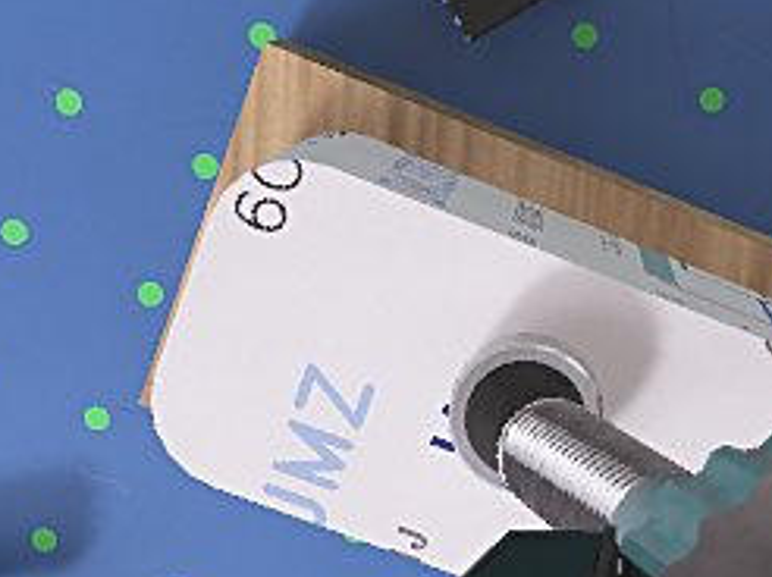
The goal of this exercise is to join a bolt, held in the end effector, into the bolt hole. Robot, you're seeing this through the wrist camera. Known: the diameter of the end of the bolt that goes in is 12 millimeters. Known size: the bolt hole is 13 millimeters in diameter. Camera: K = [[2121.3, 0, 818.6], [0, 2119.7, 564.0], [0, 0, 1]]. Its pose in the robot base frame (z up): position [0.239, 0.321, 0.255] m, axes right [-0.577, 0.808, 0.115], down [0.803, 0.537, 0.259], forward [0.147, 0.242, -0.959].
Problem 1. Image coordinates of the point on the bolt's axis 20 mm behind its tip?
(607, 493)

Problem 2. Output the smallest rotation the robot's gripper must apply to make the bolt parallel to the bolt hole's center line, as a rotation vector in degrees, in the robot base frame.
[13, 9, 0]

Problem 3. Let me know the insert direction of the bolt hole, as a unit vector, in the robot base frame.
[0.00, 0.00, -1.00]

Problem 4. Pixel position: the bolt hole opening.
(525, 420)

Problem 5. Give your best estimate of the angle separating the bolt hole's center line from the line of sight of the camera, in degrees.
11

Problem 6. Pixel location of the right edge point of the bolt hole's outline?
(586, 419)

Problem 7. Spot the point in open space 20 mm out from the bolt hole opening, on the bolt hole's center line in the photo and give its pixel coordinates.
(522, 459)

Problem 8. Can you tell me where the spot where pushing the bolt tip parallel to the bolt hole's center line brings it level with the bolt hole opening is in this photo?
(551, 432)

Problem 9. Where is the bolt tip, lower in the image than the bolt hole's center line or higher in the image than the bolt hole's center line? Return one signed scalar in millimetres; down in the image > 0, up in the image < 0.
+1

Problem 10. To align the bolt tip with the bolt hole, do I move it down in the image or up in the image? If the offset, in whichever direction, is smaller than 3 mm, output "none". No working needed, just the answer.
none

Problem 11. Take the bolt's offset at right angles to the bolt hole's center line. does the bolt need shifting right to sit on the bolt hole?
no

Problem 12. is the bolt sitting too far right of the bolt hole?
yes

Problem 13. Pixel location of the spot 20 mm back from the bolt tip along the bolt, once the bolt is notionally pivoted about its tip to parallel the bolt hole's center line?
(550, 497)

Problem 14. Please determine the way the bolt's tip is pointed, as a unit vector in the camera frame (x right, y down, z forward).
[-0.38, -0.24, 0.89]

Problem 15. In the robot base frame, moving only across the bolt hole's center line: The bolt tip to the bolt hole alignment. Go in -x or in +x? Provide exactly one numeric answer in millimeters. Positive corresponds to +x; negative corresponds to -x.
0

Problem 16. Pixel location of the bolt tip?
(551, 452)

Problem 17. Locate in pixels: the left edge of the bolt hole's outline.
(464, 421)

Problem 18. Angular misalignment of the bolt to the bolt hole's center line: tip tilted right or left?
left

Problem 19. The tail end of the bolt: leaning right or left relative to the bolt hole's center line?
right

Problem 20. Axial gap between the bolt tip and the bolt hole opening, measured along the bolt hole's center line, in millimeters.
Can't tell exactly when looking along the axis: roughly 0 to 24 mm. A side view would help.

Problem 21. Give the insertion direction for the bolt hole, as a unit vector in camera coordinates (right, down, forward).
[-0.12, -0.26, 0.96]
